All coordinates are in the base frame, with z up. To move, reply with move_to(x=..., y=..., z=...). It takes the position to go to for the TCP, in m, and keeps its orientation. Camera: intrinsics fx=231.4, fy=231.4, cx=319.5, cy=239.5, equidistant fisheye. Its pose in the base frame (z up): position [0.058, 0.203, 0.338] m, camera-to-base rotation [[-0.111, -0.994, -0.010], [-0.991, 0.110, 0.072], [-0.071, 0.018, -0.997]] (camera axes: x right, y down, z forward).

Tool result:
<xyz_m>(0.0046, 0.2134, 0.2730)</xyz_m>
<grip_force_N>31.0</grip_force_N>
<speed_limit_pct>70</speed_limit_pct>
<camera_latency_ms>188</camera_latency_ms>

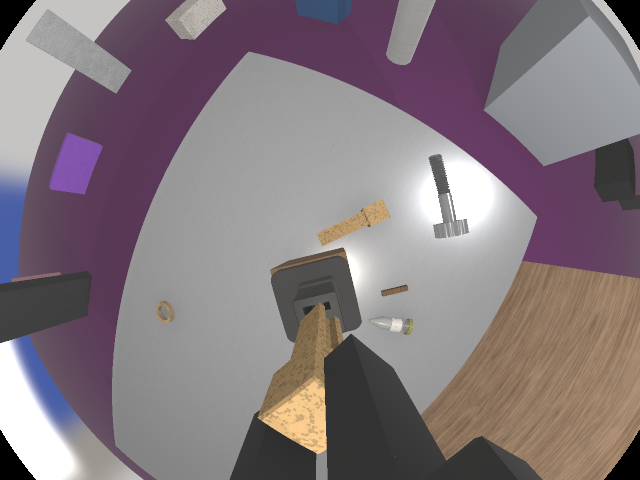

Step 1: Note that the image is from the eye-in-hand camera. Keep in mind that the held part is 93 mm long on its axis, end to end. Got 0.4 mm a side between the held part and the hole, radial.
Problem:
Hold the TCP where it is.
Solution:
move_to(x=0.0046, y=0.2134, z=0.2730)
